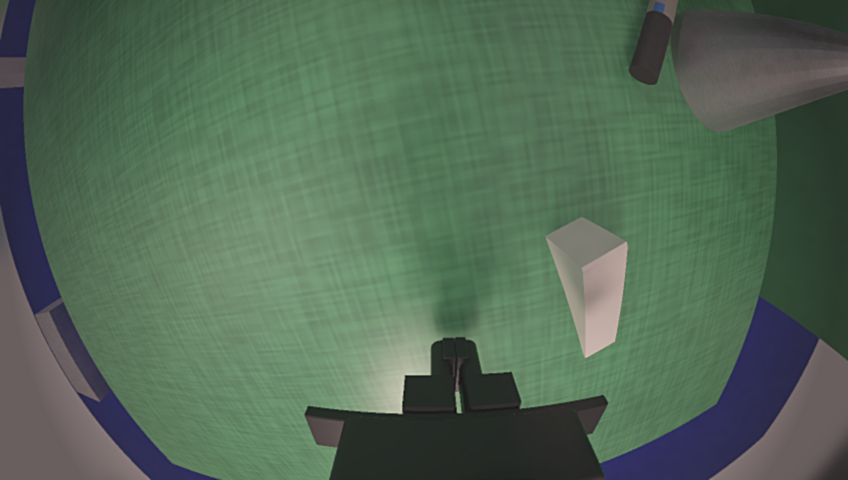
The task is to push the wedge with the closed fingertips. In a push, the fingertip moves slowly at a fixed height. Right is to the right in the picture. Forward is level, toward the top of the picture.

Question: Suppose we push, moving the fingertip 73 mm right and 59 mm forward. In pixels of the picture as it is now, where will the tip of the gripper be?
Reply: [604, 245]

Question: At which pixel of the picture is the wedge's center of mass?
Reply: [591, 288]

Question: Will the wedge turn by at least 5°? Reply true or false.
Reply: true

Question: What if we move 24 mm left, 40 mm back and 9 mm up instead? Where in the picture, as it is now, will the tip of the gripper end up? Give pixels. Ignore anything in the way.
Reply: [407, 415]

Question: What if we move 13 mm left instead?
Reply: [428, 354]
